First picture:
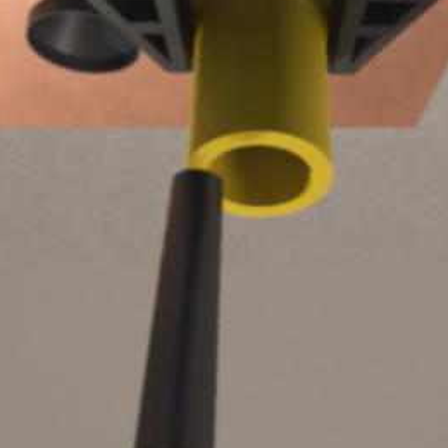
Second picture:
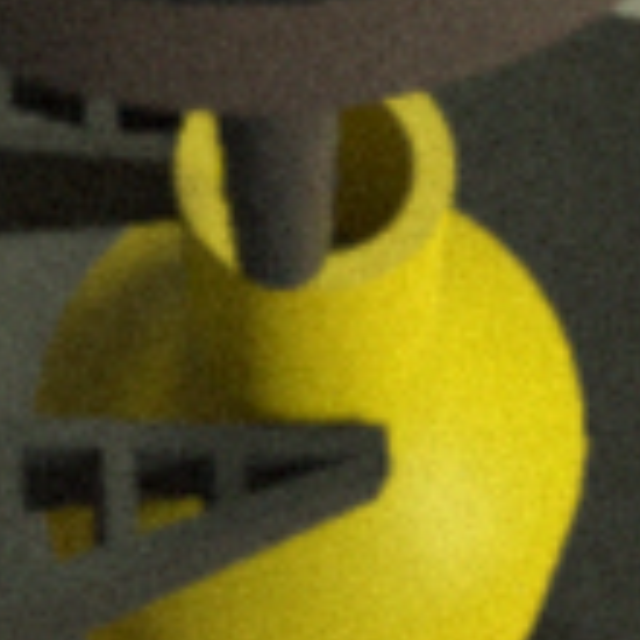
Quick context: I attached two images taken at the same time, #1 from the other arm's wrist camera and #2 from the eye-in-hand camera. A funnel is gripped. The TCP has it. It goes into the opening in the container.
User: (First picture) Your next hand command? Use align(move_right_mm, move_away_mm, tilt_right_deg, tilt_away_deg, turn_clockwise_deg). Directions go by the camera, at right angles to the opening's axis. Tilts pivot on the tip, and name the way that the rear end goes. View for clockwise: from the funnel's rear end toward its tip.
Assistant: align(10.3, 3.4, 1, 1, 0)
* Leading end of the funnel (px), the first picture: (197,184)
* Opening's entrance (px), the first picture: (259,178)
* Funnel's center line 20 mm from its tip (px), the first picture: (188,293)
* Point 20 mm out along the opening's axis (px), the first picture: (258,281)
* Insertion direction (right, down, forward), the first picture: [0.00, -0.87, 0.49]
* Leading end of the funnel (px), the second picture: (280,247)
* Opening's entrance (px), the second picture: (315,165)
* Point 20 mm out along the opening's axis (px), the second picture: (319,51)
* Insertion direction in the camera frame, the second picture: [0.01, 0.39, 0.92]
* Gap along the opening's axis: 4.2 mm
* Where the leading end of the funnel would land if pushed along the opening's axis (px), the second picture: (280,267)
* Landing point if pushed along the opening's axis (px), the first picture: (199,163)
